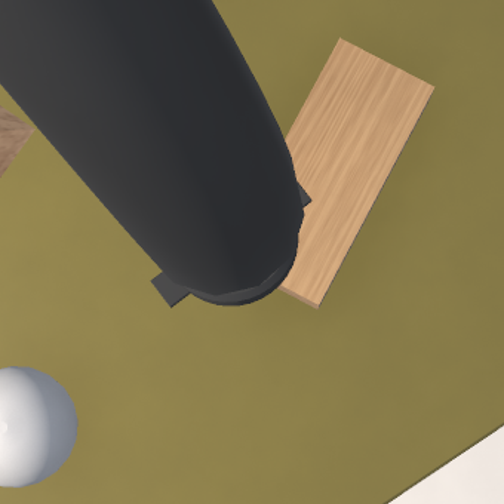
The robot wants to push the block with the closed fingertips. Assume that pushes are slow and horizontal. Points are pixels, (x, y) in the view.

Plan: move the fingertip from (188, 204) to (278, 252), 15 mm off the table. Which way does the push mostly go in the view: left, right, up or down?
right

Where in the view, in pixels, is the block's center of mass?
(328, 175)

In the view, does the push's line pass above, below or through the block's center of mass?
Below it

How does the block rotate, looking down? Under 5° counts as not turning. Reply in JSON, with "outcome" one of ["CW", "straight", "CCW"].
{"outcome": "CCW"}
